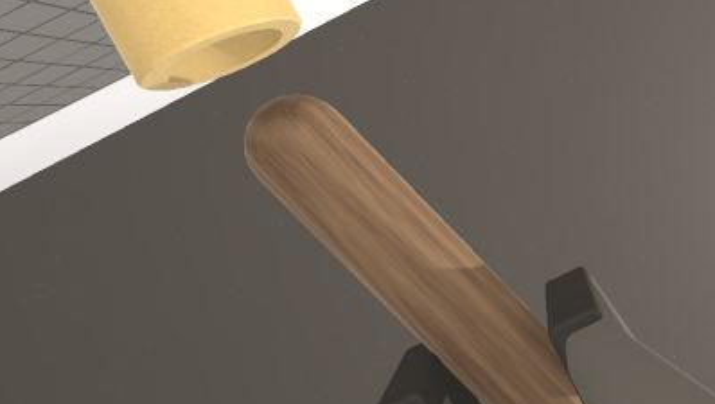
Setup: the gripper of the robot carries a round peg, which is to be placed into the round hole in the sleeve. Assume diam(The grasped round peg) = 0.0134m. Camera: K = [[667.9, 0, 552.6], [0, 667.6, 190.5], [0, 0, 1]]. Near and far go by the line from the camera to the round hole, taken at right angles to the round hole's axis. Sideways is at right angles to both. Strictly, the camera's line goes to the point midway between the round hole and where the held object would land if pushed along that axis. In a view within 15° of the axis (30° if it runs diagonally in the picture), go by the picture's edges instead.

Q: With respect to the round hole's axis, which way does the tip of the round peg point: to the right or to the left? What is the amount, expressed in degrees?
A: 16 deg left

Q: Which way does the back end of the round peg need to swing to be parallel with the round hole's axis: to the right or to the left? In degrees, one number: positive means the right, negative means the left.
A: -16

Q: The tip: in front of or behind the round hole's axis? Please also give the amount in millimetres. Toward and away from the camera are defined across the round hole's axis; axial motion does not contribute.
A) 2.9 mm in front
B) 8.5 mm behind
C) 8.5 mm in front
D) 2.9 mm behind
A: D

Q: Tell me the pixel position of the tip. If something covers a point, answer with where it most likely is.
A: [263, 108]

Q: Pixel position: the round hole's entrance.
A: [225, 56]

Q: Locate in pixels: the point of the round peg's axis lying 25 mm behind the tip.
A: [397, 245]

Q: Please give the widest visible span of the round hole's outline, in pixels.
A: 127

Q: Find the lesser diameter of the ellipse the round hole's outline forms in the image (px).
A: 30

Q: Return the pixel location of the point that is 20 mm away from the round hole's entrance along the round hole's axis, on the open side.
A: [302, 198]

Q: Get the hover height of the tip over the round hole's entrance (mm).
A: 7.2

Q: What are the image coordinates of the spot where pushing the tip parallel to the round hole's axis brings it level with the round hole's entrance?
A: [235, 58]

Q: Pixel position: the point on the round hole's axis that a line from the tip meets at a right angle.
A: [253, 108]
